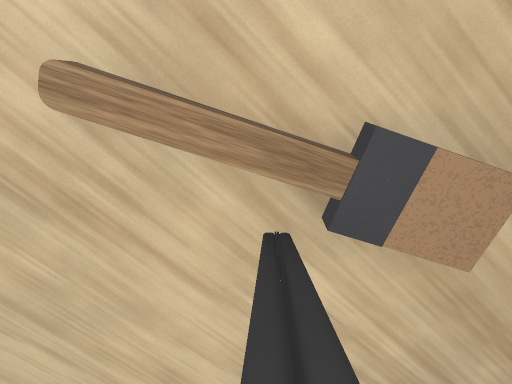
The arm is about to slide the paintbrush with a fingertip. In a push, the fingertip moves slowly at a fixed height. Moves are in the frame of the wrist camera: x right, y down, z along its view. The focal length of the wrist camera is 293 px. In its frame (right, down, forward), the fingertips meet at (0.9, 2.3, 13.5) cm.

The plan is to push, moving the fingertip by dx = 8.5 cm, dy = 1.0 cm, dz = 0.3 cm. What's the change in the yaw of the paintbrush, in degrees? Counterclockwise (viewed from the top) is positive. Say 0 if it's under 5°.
0
